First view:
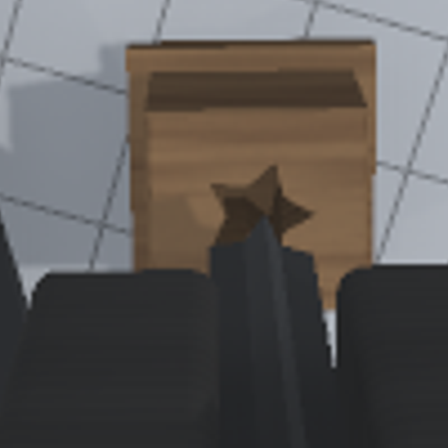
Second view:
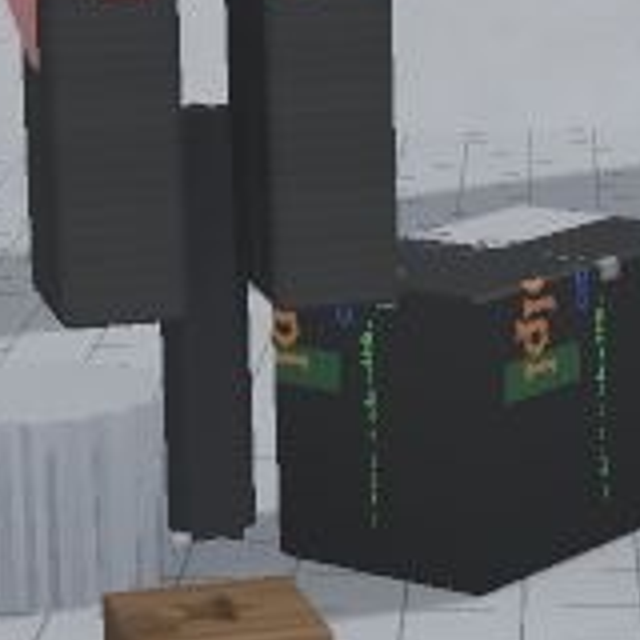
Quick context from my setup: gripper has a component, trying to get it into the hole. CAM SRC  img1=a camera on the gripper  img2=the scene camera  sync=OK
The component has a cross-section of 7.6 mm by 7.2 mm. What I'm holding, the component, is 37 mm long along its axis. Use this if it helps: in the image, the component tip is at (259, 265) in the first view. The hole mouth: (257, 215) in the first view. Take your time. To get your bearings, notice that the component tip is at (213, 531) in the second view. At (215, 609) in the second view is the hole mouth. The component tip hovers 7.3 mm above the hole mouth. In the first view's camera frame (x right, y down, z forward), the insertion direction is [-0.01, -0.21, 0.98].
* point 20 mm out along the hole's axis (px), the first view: (267, 314)
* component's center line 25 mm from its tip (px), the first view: (273, 417)
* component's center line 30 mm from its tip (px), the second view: (201, 186)
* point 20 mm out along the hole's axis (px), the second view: (207, 383)
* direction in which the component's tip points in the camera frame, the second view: [0.03, 0.99, 0.14]
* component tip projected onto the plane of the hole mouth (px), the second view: (216, 614)
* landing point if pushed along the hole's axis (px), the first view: (256, 231)
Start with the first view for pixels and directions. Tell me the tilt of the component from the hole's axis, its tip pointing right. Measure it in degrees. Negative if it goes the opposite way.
0.0
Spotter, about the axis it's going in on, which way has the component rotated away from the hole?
Counterclockwise
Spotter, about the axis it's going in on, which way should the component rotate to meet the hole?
Clockwise
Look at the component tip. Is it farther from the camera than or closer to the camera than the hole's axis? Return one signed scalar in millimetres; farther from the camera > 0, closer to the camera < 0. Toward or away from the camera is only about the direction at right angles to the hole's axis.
1.3
